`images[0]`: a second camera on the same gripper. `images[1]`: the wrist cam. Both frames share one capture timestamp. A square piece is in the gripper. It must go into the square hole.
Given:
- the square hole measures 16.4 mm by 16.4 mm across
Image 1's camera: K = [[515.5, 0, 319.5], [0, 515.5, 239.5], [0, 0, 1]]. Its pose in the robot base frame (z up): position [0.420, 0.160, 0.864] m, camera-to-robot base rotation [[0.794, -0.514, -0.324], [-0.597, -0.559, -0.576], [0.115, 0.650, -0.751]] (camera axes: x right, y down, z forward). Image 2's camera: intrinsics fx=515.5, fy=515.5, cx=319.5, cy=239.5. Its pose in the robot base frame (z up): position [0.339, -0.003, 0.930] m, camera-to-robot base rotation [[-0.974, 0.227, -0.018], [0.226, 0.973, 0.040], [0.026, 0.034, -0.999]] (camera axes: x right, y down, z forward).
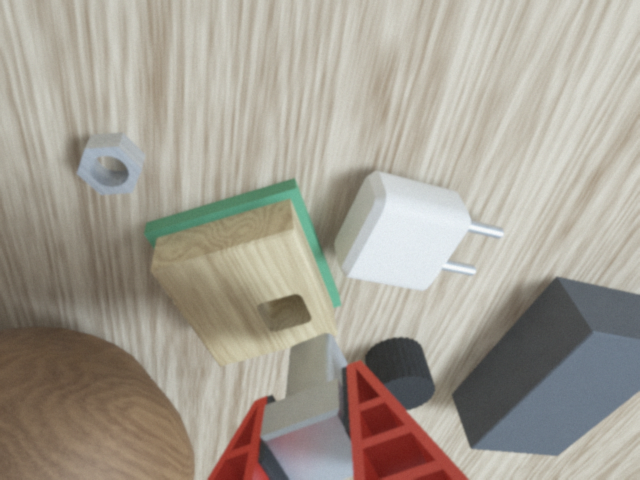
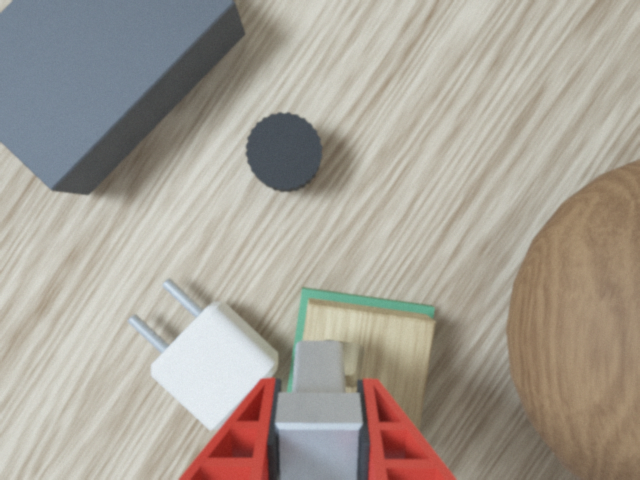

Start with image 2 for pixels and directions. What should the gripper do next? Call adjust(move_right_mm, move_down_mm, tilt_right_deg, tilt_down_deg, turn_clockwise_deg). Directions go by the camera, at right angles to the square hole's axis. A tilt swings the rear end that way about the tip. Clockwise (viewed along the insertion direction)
adjust(8.0, 6.3, 2, -20, 8)
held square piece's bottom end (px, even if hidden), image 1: [318, 356]
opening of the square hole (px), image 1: [284, 313]
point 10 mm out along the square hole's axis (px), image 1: [286, 336]
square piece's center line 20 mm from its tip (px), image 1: [318, 396]
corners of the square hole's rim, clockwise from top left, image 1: [254, 305], [300, 292], [313, 321], [270, 333]
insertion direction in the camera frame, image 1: [-0.12, -0.65, 0.75]
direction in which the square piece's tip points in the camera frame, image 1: [0.00, -0.37, 0.93]
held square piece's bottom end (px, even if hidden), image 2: [319, 359]
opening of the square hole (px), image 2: [340, 363]
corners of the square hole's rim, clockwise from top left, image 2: [321, 338], [365, 344], [359, 388], [314, 382]
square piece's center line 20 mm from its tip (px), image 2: [319, 399]
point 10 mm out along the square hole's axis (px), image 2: [342, 371]
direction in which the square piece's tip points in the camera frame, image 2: [0.00, -0.37, 0.93]
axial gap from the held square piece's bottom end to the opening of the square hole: 17.5 mm
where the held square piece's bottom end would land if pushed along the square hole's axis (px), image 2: [318, 346]
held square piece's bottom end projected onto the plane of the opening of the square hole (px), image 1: [312, 315]
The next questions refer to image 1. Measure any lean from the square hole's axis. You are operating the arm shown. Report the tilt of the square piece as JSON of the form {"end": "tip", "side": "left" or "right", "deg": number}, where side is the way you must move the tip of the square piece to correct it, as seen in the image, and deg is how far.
{"end": "tip", "side": "left", "deg": 6}
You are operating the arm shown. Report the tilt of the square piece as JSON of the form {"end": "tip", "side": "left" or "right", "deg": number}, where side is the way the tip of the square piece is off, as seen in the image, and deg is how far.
{"end": "tip", "side": "right", "deg": 6}
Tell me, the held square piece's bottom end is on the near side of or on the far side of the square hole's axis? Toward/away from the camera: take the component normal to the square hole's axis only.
far side
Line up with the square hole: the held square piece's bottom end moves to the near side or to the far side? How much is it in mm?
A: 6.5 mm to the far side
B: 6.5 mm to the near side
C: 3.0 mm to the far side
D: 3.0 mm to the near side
D
